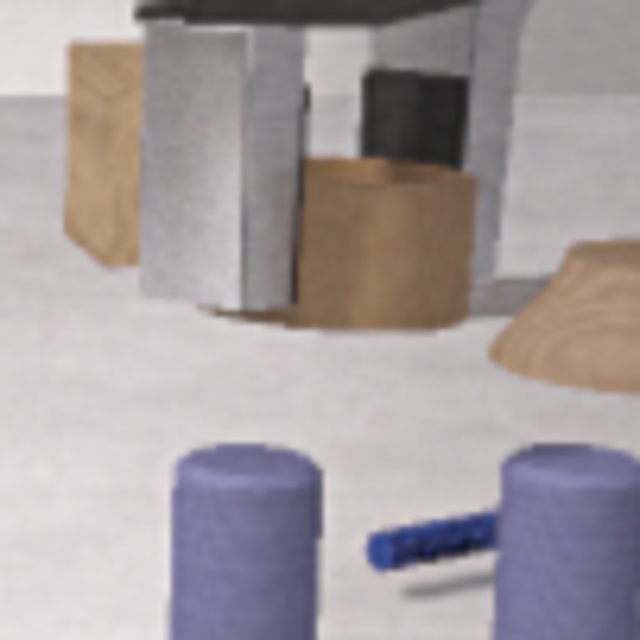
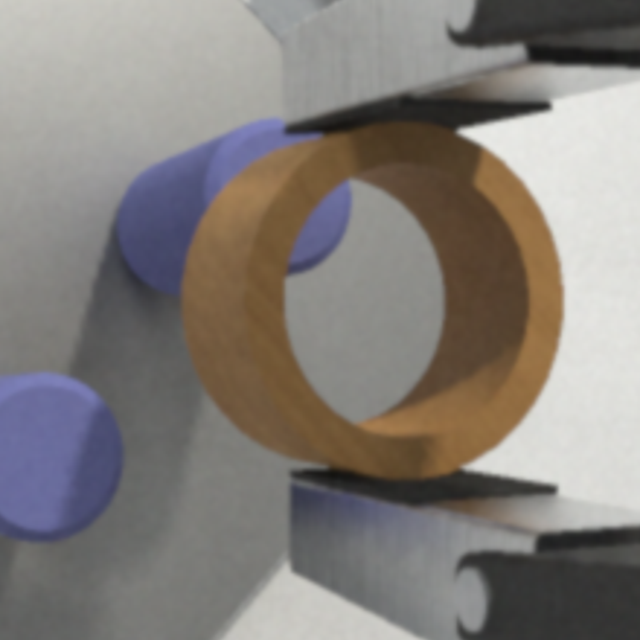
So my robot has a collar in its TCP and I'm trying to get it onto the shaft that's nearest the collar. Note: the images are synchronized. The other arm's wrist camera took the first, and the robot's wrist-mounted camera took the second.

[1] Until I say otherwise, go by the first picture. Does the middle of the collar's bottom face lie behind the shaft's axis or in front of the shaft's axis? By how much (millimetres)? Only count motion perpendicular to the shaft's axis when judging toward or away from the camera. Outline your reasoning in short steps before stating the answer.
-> The first picture: leading end at [329, 310], shaft at [248, 459]
The second picture: leading end at [333, 301], shaft at [284, 195]
Let g be the gap along the axis, d the offset away from the first picture's camera, and s the offset to the right in the first picture
s ≈ 8.6 mm
In the first picture it looks 17.5 mm out along the axis: 0.97 g + 0.24 d = 17.5
In the second picture it looks 11.3 mm across the axis (down is positive): 0.95 d + 0.32 s = 11.3
Solving: g = 15.8 mm, d = 9.0 mm
Final answer: 9.0 mm behind
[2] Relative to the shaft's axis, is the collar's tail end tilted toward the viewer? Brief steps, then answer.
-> If it were straight, the collar would be seen about 79° from end-on
It's seen about 82° from end-on
Its tail end leans 82 - 79 = 3° away from the viewer, so its leading end points toward the viewer
Final answer: no
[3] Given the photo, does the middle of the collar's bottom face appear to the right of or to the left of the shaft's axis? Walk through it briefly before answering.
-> Leading end at [329, 310], shaft at [248, 459]
Gap along the axis ≈ 15.8 mm
Pushed straight on, it lands at [324, 443]
Its miss has a component of 74.8 px to the right
Scale that way ≈ 8.69 px/mm
Offset = 74.8 / 8.69 = 8.6 mm
Final answer: right
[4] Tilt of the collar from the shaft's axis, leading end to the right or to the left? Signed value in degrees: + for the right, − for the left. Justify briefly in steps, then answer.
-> Leading end at [329, 310]
10 mm back along its center line: [335, 225]
If it were straight, that would be at [332, 225]
The difference has a component of 2.5 px to the right
At about 8.73 px/mm, that's 2.5 / 8.73 = 0.3 mm
Its tail end leans asin(0.3 / 10) = 2° that way, so its leading end points to the left
Final answer: -2
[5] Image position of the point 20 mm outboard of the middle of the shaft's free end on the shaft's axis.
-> [254, 287]
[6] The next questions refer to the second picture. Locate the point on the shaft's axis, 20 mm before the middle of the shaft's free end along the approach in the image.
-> [363, 170]
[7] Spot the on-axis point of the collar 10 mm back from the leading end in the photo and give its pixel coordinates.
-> [378, 300]
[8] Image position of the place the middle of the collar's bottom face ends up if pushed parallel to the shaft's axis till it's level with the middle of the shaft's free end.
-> [272, 310]
